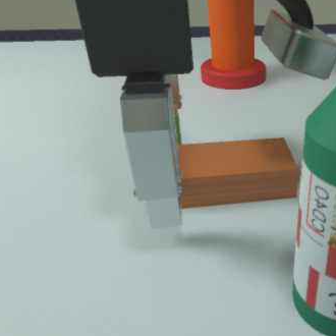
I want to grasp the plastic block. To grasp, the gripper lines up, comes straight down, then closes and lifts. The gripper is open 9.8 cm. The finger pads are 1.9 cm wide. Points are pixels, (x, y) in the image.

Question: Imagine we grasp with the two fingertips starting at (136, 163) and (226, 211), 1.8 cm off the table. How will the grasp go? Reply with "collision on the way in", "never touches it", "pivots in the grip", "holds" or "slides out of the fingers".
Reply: slides out of the fingers
